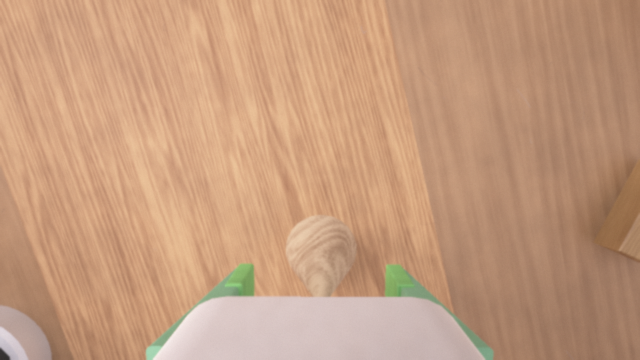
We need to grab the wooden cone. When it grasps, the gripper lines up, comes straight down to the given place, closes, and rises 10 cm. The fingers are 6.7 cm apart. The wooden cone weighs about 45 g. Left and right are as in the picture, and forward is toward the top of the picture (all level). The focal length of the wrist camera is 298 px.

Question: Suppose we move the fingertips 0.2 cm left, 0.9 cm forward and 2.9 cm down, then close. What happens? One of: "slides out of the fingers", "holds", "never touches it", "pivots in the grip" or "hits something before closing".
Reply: never touches it

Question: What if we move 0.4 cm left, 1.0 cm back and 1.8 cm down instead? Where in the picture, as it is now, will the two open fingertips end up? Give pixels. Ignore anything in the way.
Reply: (254, 281) and (370, 282)

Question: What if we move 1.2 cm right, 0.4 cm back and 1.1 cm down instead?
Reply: (281, 278) and (402, 278)

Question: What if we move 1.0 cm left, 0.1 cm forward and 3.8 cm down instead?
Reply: (251, 251) and (356, 252)

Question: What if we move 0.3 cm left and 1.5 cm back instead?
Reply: (249, 307) and (379, 307)
